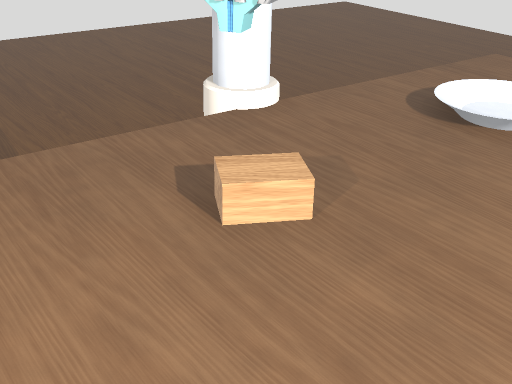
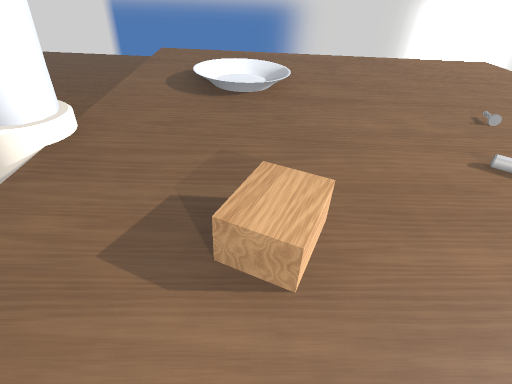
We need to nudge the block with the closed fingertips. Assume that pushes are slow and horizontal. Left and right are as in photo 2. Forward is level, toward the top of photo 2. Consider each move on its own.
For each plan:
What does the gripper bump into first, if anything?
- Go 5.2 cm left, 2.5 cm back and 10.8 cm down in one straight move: Nothing
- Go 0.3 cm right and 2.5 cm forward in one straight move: Nothing
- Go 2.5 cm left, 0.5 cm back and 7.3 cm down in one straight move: Nothing
